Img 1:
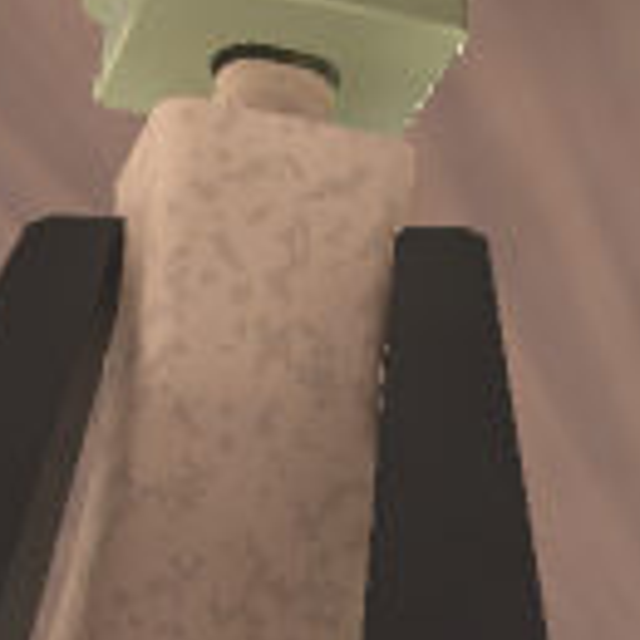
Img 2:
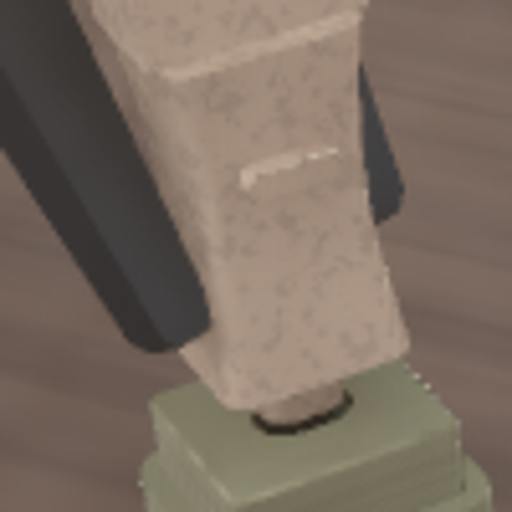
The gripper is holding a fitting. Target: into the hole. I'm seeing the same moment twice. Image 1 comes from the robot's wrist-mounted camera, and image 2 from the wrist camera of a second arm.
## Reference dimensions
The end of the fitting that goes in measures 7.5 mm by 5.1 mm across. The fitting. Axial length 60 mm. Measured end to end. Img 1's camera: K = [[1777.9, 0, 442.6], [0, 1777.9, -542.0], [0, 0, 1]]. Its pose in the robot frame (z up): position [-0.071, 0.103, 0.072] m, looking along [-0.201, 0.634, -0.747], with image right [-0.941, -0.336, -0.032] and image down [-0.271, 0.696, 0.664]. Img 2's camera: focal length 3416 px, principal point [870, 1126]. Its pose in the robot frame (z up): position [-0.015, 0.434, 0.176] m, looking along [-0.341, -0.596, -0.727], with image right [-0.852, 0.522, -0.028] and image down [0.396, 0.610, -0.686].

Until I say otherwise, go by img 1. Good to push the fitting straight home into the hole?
Yes. It's lined up and straight, so push it straight in.
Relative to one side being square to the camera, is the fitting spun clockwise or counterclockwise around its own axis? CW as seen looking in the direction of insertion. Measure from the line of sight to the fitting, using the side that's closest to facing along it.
Clockwise
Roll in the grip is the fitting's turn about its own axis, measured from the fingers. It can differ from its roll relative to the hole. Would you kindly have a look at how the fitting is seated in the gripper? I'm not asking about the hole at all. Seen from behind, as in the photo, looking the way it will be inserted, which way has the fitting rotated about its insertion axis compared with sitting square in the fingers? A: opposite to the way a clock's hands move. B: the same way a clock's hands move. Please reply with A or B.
B
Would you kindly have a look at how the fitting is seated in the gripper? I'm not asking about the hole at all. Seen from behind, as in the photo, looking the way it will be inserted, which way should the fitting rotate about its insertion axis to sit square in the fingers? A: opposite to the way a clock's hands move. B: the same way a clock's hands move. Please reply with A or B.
A
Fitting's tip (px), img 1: [274, 82]
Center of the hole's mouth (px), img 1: [275, 72]
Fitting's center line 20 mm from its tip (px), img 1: [237, 417]
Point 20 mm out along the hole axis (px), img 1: [238, 403]
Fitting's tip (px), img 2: [300, 401]
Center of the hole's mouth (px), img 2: [301, 409]
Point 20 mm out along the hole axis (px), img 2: [263, 194]
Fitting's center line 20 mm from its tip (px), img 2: [262, 186]
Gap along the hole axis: 0.7 mm
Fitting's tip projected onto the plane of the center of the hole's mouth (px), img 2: [301, 409]
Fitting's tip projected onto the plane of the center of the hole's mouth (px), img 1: [275, 72]
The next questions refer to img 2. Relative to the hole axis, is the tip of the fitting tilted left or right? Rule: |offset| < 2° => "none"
none
